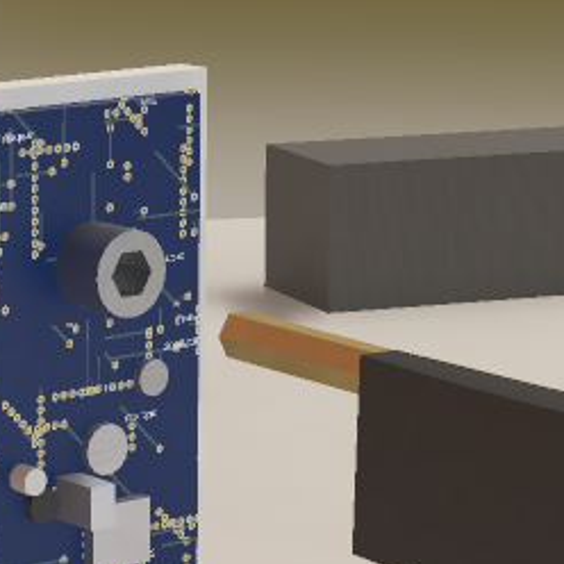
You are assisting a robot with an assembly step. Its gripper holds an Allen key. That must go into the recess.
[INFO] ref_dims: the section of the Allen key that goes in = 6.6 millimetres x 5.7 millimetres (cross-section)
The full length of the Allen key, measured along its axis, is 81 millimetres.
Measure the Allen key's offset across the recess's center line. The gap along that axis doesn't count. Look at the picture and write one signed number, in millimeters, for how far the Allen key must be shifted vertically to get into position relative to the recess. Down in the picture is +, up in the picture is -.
-4.4 mm
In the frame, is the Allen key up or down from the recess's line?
It's down from the line in the frame.
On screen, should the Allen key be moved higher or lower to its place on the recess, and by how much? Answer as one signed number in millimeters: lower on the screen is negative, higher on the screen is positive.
+4.4 mm
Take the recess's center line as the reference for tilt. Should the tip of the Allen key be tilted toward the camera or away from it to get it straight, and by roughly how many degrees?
Away from the camera, 2°
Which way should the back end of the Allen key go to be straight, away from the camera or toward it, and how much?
Toward the camera, 2 degrees.
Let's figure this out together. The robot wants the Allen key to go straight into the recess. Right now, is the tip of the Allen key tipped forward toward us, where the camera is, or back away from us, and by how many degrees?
Forward toward us, 2 degrees.
